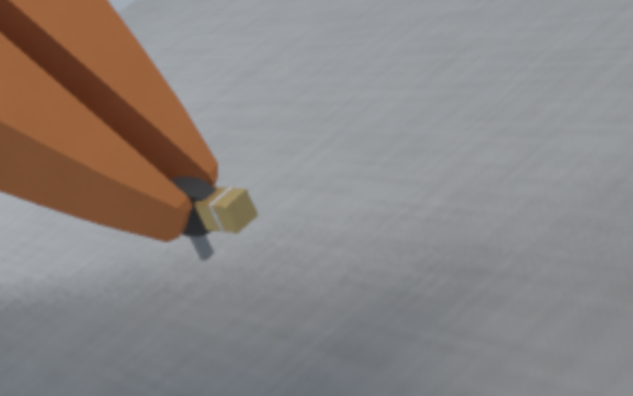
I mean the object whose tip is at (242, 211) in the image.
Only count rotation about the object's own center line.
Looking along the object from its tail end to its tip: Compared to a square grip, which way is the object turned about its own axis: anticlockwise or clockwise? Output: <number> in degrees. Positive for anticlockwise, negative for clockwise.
7
